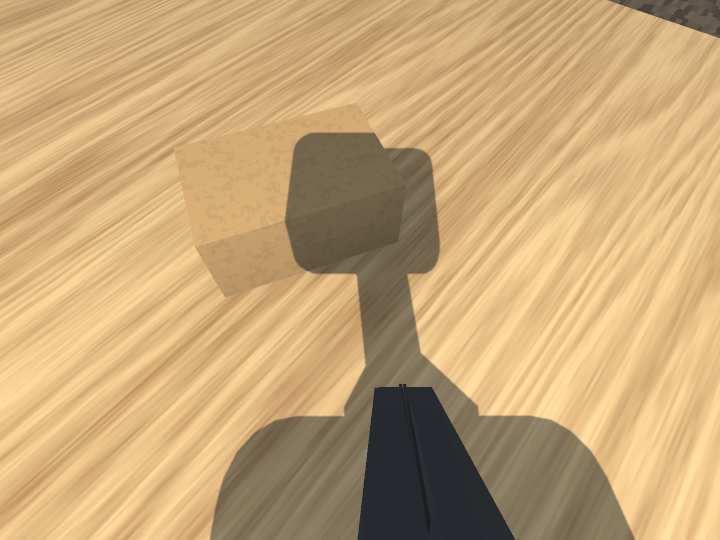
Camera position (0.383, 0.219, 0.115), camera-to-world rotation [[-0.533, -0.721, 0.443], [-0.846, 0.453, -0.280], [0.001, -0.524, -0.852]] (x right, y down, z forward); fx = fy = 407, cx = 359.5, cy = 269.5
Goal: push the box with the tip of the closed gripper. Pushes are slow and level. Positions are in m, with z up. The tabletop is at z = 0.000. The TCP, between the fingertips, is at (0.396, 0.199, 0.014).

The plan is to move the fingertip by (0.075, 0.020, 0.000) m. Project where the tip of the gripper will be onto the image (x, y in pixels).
(207, 233)

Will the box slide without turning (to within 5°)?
No.
